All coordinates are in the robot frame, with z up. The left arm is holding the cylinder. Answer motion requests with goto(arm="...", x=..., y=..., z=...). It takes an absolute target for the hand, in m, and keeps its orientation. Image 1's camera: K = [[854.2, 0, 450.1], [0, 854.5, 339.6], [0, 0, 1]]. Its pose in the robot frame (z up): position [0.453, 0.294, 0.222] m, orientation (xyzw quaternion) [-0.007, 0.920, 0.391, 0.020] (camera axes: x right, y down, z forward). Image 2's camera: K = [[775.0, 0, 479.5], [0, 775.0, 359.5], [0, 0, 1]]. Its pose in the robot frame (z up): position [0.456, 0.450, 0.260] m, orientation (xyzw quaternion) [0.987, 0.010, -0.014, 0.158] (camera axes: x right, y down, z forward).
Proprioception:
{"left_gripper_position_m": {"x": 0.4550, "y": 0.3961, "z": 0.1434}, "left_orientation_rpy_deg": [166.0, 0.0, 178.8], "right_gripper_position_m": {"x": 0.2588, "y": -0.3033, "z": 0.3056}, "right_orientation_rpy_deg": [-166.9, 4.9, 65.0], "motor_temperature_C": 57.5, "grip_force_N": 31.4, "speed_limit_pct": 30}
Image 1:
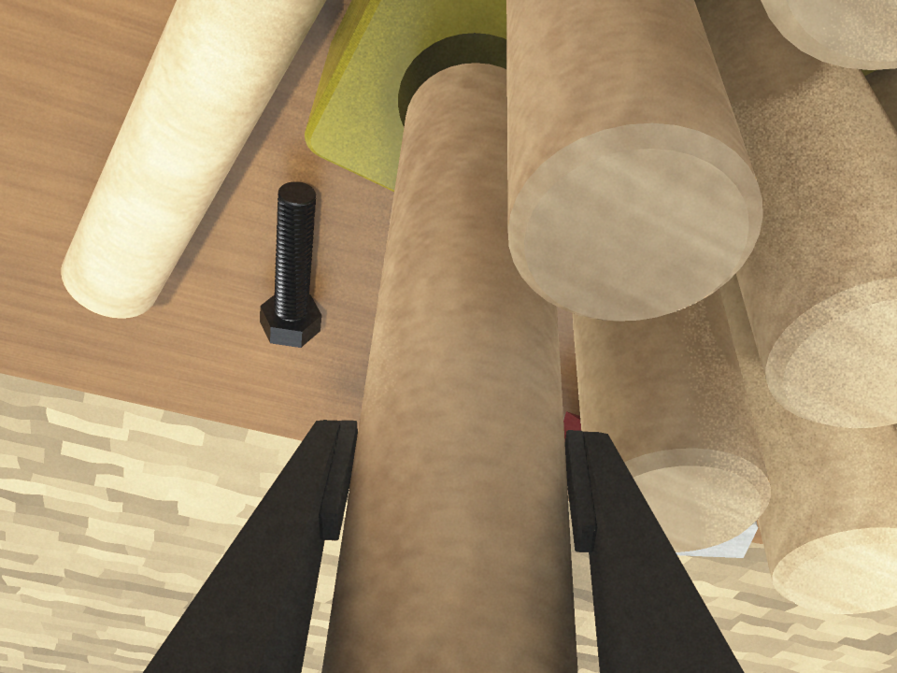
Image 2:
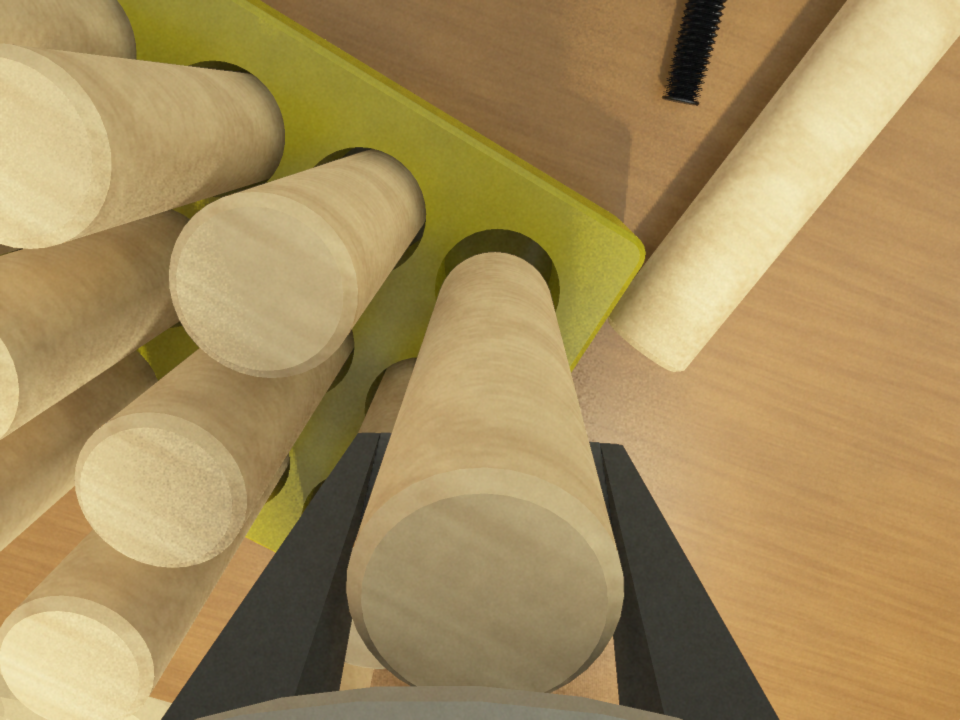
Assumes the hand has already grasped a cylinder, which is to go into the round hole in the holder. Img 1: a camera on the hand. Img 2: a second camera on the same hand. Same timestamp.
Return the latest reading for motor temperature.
57.5 C

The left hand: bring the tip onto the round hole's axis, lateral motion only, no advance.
goto(arm="left", x=0.4555, y=0.3981, z=0.1434)
